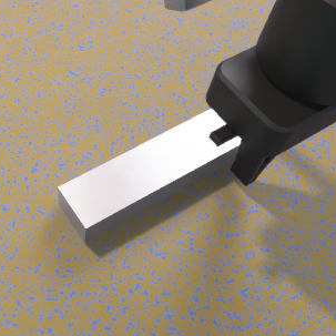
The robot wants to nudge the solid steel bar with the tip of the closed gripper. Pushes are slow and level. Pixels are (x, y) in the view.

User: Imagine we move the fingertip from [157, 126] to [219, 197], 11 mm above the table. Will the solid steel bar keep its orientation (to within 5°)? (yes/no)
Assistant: no
